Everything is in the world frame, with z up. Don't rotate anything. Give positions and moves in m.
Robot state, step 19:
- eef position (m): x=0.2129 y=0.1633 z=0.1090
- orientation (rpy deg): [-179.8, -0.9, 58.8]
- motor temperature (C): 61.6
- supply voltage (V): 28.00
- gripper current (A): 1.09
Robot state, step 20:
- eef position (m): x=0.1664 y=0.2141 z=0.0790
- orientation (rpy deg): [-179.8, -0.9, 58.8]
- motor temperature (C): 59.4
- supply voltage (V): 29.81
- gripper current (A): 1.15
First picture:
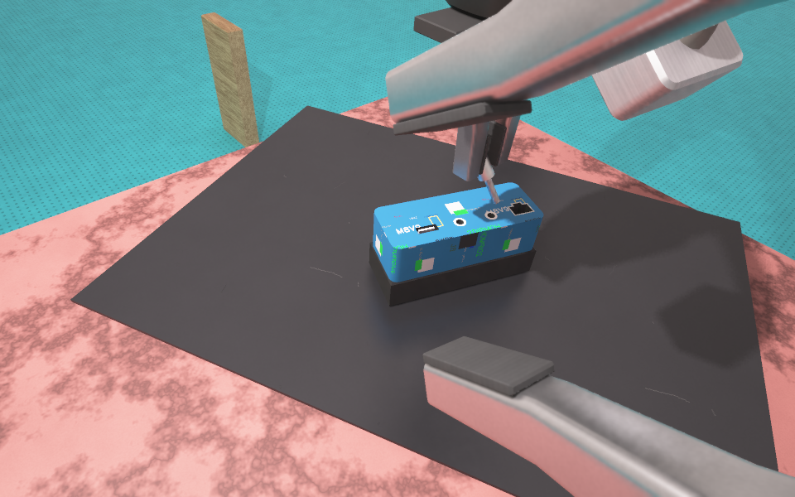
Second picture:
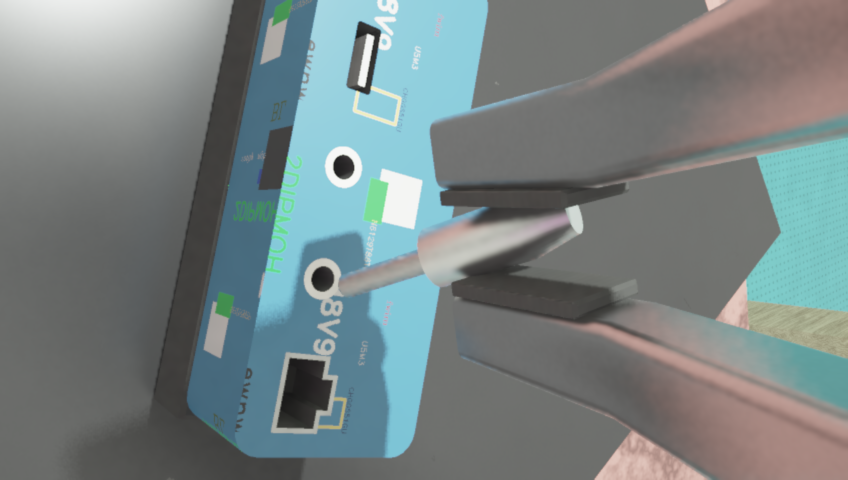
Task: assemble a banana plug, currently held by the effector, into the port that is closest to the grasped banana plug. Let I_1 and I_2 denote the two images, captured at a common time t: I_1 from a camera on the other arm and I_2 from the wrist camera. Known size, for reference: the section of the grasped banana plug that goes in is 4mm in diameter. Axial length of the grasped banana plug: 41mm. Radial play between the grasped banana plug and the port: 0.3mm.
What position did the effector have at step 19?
x=0.2129 y=0.1633 z=0.1090
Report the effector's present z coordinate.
0.0790
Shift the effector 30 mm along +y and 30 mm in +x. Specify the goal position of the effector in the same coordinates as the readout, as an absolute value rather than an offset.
x=0.1964 y=0.2441 z=0.0790
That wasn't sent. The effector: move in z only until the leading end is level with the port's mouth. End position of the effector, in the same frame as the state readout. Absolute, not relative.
x=0.1664 y=0.2141 z=0.0683
